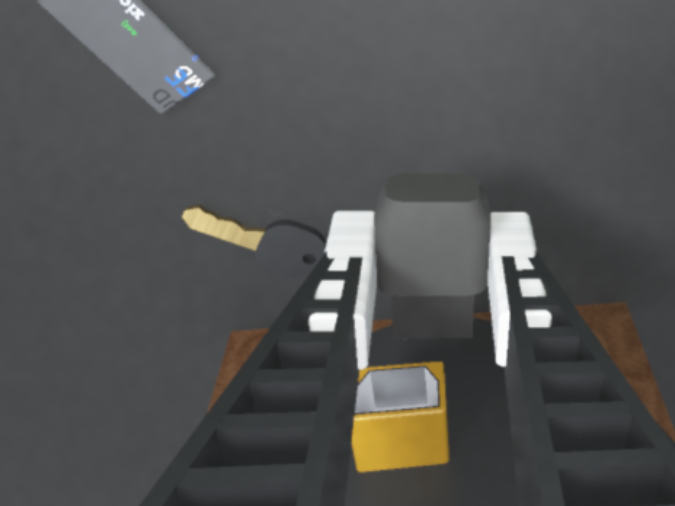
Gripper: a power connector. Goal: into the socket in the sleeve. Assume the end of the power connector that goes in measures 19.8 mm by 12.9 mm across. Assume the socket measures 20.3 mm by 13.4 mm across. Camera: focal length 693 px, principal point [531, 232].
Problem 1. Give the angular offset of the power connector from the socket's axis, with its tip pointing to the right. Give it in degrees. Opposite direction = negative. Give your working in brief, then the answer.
Tip at [433, 322]
30 mm back along its center line: [433, 224]
If it were straight, that would be at [426, 228]
The difference has a component of 7.5 px to the right
At about 4.3 px/mm, that's 7.5 / 4.3 = 1.7 mm
Its rear end leans asin(1.7 / 30) = 3° that way, so its tip points to the left
So: -3
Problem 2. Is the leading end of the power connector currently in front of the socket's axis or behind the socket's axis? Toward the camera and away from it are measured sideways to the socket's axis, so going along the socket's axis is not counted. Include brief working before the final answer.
Tip at [433, 322], socket at [397, 388]
Gap along the axis ≈ 11.6 mm
Pushed straight in, it lands at [435, 354]
Its miss has a component of 29.2 px away from the viewer
Scale that way ≈ 2.82 px/mm
Offset = 29.2 / 2.82 = 10.4 mm
So: behind
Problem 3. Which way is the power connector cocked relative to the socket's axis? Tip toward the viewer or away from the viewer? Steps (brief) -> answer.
If it were straight, the power connector would be seen about 47° from end-on
It's seen about 50° from end-on
Its rear end leans 50 - 47 = 3° away from the viewer, so its tip points toward the viewer
So: toward
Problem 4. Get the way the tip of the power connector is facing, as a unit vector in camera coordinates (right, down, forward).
[-0.08, 0.84, 0.53]
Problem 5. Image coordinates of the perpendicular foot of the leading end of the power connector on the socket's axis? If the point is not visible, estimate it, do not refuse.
[393, 356]
